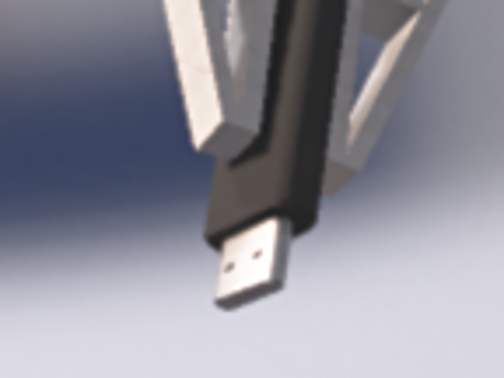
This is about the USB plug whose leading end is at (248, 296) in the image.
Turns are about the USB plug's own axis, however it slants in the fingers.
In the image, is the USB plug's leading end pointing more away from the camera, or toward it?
Toward
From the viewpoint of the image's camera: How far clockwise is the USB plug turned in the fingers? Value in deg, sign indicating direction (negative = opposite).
17
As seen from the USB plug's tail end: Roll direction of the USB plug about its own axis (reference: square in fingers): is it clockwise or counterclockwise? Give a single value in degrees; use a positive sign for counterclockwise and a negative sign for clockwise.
17
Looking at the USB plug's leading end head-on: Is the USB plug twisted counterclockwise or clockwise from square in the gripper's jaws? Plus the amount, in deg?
17° clockwise
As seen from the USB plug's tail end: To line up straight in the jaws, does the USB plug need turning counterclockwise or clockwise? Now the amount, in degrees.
17° clockwise
